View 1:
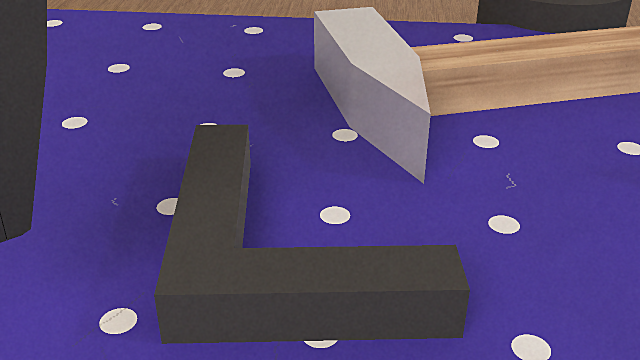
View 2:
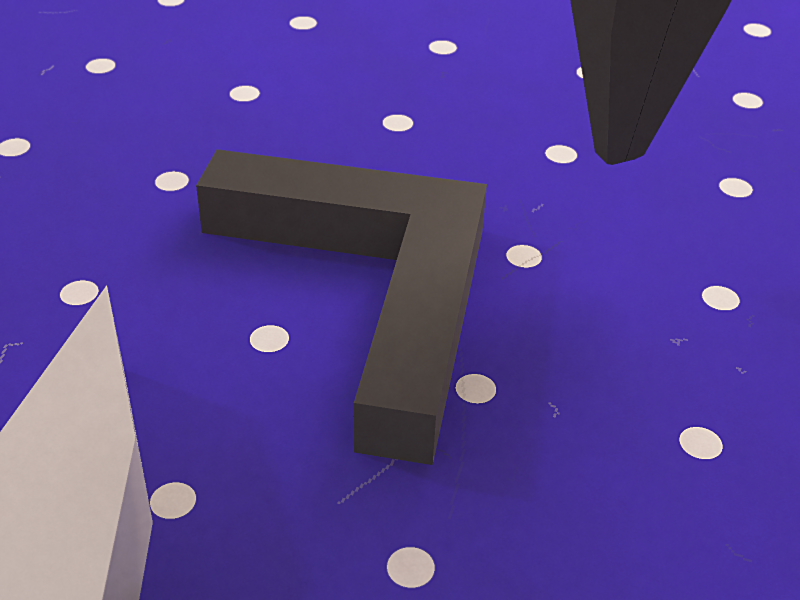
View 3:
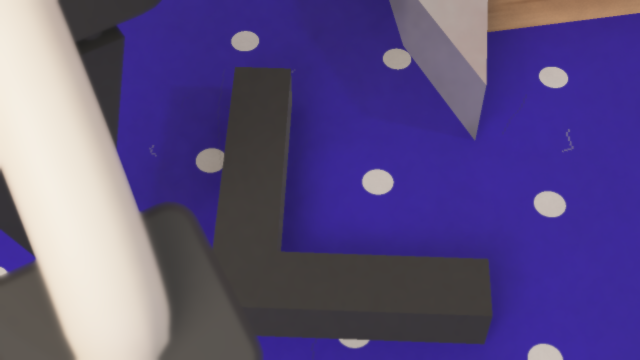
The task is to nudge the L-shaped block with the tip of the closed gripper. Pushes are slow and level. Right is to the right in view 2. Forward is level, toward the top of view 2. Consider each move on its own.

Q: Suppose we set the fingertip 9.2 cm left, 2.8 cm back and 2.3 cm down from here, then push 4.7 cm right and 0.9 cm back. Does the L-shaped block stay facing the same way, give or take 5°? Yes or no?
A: No

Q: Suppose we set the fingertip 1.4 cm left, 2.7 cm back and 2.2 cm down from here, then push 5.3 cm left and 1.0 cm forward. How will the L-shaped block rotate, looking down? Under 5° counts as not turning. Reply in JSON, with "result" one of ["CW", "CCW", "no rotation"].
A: {"result": "no rotation"}

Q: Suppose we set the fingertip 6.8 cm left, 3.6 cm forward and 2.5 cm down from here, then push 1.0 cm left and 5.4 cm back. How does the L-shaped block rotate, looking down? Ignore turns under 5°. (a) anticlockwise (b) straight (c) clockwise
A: a
